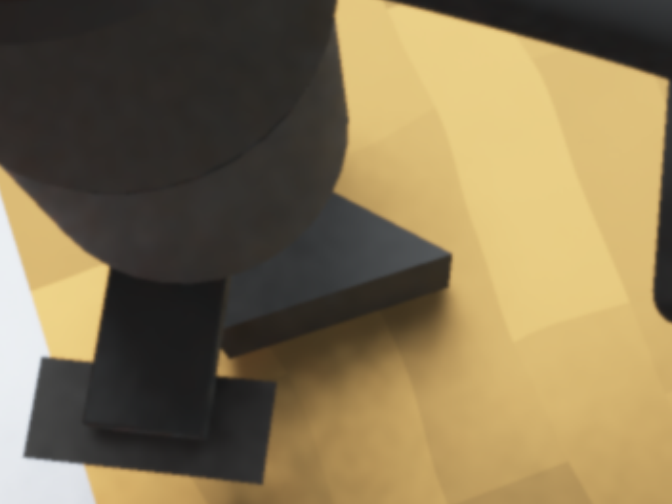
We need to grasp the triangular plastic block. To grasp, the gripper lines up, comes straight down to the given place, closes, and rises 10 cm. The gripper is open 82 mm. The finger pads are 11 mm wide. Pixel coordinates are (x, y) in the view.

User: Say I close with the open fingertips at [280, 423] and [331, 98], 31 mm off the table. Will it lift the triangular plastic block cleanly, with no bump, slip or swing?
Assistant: Yes.
